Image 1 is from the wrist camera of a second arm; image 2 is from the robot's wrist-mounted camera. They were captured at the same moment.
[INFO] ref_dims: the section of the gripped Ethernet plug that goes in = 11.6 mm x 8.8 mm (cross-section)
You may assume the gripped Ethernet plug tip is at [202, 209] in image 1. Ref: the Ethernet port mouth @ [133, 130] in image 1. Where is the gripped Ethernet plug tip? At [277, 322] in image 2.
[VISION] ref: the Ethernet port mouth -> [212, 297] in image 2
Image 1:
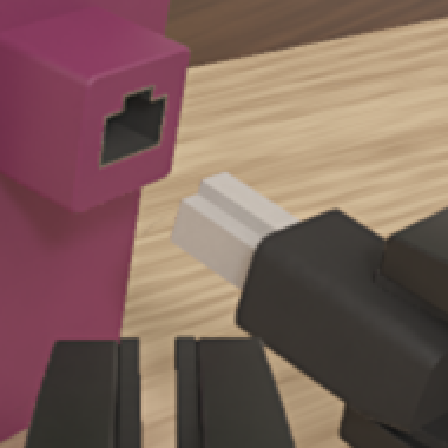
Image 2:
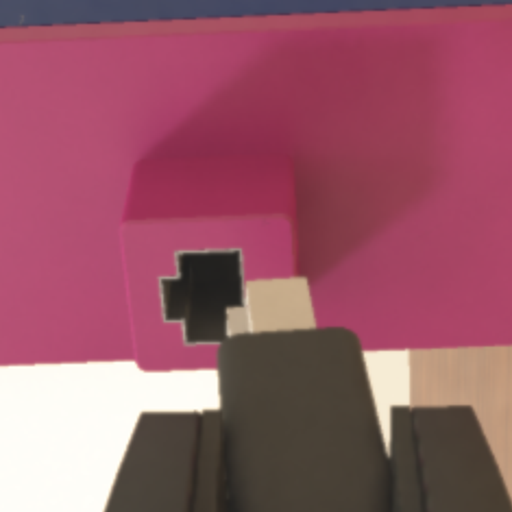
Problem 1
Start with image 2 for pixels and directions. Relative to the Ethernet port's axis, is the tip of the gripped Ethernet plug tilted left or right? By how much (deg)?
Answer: left, 5.5°

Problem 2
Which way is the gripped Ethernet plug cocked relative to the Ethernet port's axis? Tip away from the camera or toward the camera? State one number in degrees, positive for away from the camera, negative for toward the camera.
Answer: -1.6

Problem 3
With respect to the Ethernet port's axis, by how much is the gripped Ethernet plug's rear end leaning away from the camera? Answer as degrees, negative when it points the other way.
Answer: 1.6

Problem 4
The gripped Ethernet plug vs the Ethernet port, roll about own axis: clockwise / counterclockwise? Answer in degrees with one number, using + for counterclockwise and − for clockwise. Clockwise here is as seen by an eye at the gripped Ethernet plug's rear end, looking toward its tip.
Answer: -1.6

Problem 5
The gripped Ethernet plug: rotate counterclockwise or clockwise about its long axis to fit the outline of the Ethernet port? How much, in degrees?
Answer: counterclockwise, 1.6°

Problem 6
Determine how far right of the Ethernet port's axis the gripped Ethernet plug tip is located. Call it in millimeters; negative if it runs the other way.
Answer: 7.6

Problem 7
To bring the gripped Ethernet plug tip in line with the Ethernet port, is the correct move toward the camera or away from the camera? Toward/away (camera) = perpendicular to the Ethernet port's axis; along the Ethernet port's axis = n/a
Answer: away

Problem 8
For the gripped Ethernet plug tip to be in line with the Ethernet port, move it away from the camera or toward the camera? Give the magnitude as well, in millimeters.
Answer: away, 3.8 mm

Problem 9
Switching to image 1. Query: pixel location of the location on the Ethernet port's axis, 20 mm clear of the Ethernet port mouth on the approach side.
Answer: [247, 188]

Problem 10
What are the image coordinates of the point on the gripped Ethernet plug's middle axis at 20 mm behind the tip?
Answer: [313, 284]

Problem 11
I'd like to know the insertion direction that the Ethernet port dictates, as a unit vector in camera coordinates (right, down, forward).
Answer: [-0.75, -0.43, 0.51]

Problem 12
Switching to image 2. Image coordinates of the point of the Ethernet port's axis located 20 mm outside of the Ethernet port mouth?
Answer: [204, 389]

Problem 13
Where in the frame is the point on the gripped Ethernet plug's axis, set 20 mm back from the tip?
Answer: [294, 430]

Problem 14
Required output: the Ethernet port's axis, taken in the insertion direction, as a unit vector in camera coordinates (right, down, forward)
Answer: [-0.01, -0.54, 0.84]

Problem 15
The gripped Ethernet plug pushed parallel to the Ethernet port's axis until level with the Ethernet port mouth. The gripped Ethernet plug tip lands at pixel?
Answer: [277, 272]

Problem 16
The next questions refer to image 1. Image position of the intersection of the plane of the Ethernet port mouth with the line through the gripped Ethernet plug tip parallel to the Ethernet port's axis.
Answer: [140, 176]
